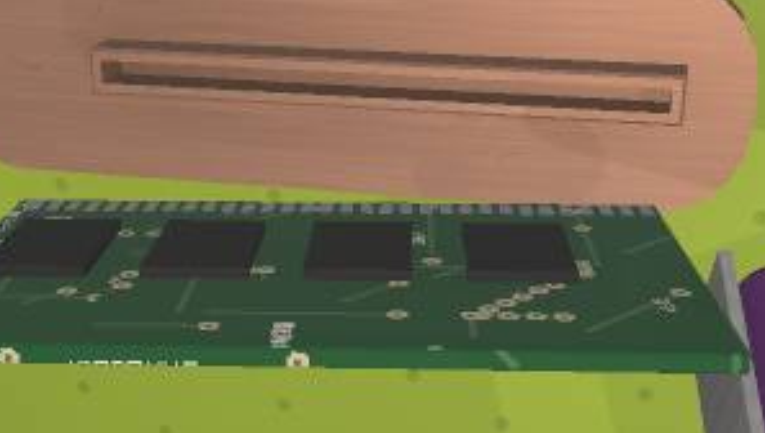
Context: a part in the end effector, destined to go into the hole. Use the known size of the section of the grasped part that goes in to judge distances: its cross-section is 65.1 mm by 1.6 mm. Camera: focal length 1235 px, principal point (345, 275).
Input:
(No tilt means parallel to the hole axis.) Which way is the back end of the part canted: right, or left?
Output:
It's canted right.
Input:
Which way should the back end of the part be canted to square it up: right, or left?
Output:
It should be canted left.
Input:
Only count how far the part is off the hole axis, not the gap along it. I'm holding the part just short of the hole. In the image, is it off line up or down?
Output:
down
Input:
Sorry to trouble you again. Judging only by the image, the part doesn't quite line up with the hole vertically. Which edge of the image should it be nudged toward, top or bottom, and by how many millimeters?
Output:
Top, 9 mm
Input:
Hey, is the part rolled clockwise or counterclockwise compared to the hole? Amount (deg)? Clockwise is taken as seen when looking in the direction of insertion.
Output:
1 deg counterclockwise
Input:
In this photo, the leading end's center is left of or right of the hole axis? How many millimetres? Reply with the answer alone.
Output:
0 mm
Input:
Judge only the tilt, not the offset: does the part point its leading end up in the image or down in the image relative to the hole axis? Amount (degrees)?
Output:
1 deg down
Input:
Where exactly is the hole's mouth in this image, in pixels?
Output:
(371, 85)
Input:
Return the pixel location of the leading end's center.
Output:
(334, 209)
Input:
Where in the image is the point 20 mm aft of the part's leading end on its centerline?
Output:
(320, 273)
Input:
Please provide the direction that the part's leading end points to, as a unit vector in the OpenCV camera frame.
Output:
[0.05, -0.34, 0.94]
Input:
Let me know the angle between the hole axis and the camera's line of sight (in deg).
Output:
17
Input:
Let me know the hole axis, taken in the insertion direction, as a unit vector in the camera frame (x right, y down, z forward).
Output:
[0.24, -0.34, 0.91]
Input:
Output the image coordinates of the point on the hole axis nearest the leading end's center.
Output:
(331, 121)
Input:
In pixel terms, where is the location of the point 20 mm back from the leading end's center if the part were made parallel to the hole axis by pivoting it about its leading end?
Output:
(277, 275)
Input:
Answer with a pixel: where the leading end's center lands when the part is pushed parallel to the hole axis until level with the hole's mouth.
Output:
(372, 164)
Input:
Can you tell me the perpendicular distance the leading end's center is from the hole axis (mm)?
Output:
9
